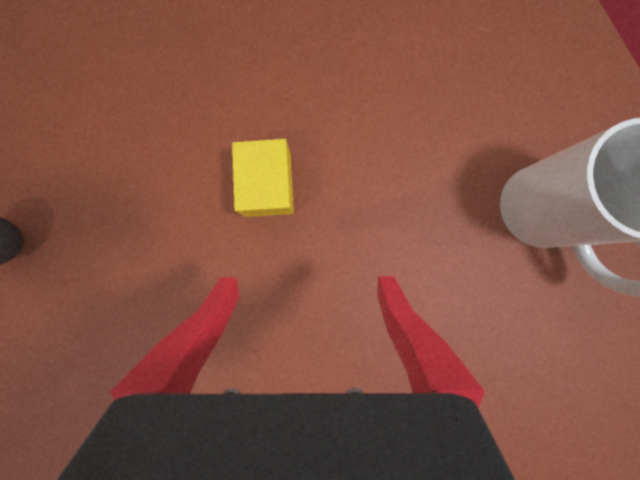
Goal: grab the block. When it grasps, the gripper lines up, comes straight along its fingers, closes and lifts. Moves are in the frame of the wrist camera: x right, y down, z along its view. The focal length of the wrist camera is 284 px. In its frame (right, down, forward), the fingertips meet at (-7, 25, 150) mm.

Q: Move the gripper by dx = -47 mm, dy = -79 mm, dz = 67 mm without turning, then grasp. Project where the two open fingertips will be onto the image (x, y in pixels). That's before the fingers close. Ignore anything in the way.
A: (202, 169) and (298, 167)

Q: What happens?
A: It's held firmly, and lifts cleanly.
